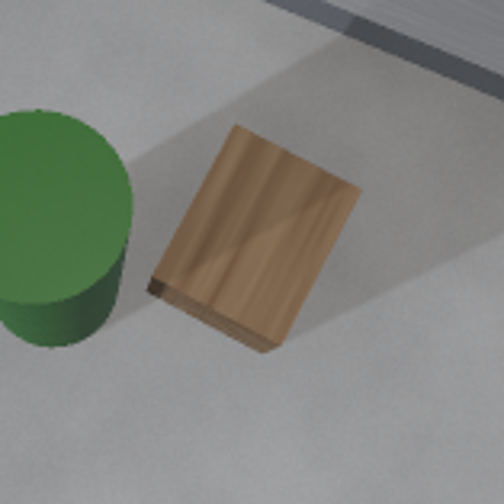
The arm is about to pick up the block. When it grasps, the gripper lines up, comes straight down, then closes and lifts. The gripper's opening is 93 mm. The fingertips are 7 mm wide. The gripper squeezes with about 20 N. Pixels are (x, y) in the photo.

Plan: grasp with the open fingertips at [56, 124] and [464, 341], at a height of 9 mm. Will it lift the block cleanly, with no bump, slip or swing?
Yes
